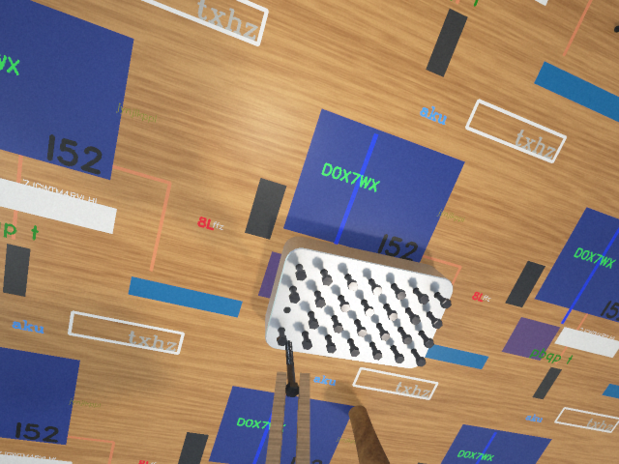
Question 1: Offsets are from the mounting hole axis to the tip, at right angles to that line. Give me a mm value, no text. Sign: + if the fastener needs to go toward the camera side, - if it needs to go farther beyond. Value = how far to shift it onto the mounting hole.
1.8
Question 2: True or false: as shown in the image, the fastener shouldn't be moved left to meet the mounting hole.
True
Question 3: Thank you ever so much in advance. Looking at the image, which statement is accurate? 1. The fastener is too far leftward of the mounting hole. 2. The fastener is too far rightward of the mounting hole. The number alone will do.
1
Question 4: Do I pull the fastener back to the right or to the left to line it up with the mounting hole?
right
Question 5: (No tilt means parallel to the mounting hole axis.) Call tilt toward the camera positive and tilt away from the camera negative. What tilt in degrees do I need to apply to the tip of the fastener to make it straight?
-2°
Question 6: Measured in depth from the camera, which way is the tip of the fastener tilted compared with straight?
Toward the camera
